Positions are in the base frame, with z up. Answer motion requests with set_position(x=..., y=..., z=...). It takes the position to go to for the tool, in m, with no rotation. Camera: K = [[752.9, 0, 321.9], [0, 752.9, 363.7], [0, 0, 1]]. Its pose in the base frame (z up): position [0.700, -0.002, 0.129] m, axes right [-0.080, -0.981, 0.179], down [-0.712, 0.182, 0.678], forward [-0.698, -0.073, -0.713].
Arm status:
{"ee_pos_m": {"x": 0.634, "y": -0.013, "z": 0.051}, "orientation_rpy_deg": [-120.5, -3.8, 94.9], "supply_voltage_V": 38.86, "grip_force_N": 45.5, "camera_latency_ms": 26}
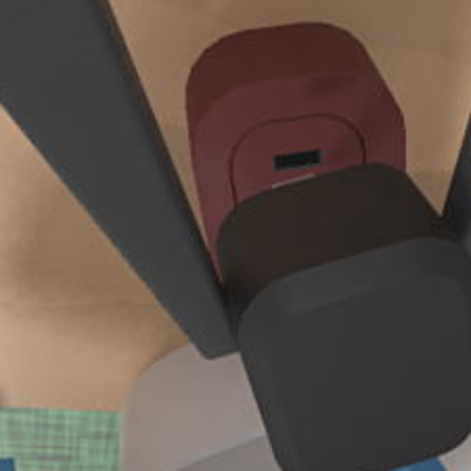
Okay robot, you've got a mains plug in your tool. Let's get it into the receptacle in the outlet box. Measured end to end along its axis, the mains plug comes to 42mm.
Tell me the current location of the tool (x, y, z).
{"x": 0.634, "y": -0.013, "z": 0.051}
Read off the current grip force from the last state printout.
45.5 N
